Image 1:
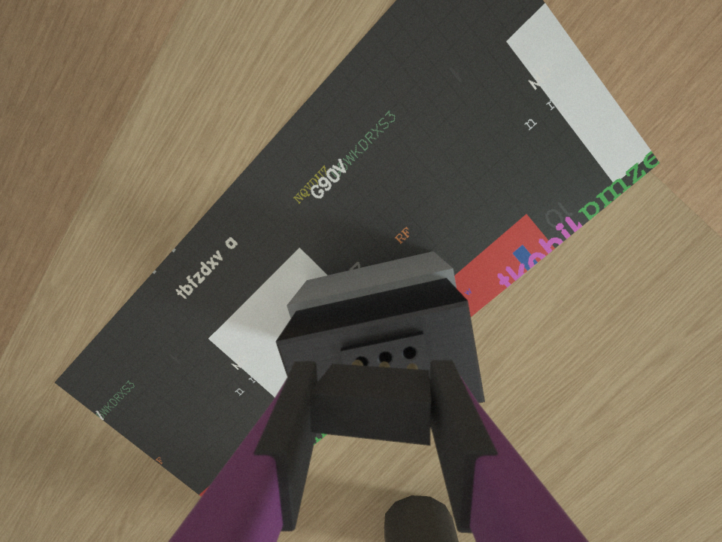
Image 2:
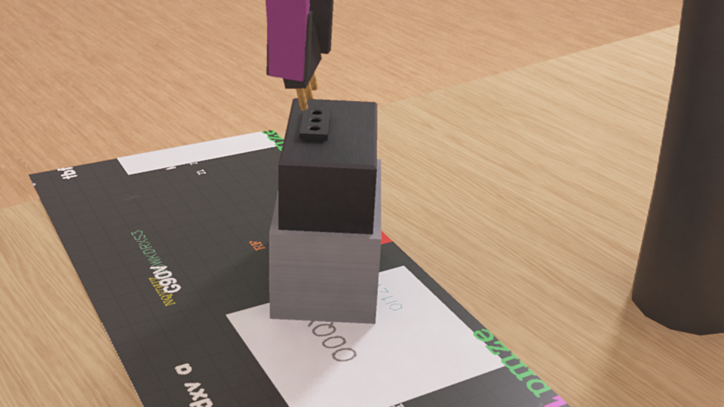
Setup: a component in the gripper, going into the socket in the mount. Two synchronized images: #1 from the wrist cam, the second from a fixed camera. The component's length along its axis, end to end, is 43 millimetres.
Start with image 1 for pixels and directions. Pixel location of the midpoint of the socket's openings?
(385, 358)
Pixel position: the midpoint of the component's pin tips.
(384, 366)
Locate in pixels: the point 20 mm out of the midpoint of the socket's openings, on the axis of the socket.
(387, 382)
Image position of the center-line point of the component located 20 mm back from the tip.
(378, 386)
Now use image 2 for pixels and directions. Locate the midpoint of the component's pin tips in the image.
(309, 98)
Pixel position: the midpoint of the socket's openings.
(315, 119)
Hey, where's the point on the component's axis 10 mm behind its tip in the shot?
(306, 84)
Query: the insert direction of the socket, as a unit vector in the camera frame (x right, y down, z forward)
[-0.04, 0.87, 0.49]
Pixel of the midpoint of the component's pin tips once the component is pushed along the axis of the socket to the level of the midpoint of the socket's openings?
(309, 119)
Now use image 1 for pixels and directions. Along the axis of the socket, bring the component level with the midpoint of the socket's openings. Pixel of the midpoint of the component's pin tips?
(383, 351)
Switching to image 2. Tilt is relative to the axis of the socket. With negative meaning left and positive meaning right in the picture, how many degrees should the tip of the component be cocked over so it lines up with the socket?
-12.0°
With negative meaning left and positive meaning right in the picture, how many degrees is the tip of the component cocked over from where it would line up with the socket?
12.0°
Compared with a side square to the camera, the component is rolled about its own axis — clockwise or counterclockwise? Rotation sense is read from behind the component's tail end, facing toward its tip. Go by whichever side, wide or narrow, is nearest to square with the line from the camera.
Clockwise
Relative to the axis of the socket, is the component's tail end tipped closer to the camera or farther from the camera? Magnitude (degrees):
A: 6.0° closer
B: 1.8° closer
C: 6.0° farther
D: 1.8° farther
A
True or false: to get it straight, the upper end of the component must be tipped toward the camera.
False
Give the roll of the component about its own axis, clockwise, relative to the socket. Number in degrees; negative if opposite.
12.2
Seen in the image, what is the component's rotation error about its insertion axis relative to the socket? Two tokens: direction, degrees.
clockwise 12.2
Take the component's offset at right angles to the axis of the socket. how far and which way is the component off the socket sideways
4 mm left
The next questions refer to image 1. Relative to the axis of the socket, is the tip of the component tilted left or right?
Right
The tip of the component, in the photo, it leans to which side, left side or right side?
right
